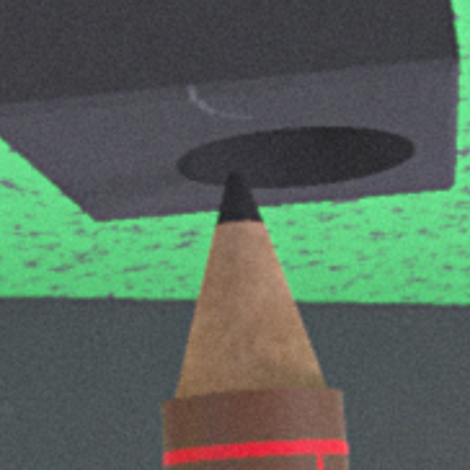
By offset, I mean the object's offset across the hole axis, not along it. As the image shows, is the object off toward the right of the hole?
No
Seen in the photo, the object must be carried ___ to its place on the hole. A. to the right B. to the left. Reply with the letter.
A
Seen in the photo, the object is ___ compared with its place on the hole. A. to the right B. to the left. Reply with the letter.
B
